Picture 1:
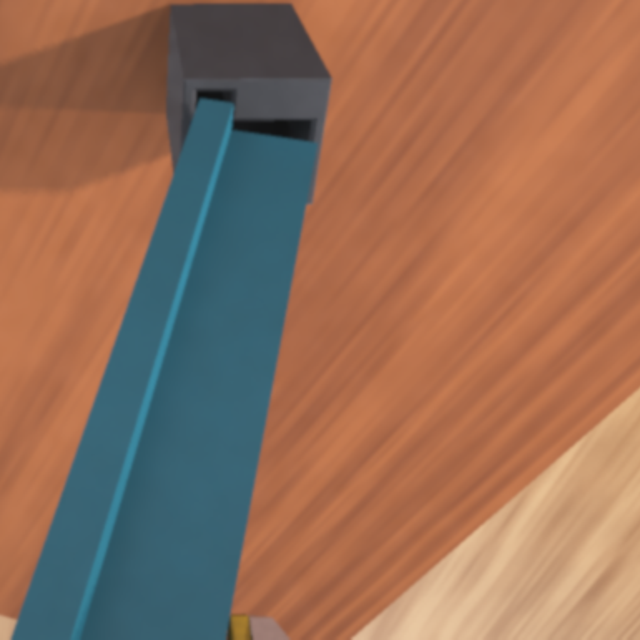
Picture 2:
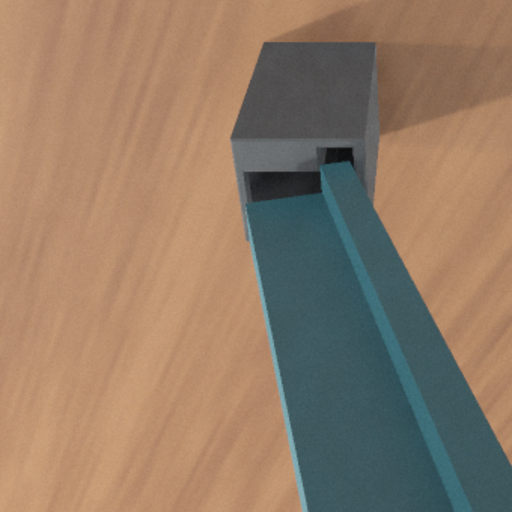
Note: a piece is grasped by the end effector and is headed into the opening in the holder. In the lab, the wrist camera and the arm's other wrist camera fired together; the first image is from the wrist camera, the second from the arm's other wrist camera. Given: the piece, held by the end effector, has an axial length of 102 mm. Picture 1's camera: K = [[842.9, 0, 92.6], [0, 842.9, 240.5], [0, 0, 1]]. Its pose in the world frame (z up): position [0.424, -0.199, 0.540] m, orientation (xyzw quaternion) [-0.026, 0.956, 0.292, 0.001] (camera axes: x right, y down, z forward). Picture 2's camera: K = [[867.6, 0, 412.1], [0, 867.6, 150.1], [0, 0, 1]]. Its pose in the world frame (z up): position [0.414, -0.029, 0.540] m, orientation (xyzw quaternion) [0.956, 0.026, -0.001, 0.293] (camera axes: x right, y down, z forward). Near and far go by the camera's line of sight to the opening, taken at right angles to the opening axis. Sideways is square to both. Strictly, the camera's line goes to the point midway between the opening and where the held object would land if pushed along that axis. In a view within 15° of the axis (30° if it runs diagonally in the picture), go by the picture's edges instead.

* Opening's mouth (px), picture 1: [251, 145]
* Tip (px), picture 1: [256, 149]
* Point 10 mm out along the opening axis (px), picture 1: [259, 173]
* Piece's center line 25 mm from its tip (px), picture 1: [229, 252]
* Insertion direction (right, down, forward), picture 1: [0.02, -0.56, 0.83]
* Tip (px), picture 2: [300, 214]
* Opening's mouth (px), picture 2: [302, 193]
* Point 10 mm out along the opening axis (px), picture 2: [295, 226]
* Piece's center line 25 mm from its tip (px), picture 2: [321, 277]
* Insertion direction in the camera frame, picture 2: [0.02, -0.56, 0.83]
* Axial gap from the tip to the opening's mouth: 0.0045 m
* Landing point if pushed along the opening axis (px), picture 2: [303, 200]
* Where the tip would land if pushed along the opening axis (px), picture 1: [252, 137]
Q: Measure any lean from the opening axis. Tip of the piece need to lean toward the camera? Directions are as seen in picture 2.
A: Yes
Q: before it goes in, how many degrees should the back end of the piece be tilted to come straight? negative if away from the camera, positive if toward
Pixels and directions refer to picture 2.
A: -16°
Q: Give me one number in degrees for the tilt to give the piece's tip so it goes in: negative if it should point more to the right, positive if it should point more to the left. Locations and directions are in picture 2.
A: -12°
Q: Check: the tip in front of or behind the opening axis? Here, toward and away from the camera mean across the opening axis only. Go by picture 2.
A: Behind
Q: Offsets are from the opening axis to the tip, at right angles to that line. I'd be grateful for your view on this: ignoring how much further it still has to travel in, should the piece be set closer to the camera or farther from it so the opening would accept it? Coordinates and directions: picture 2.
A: closer
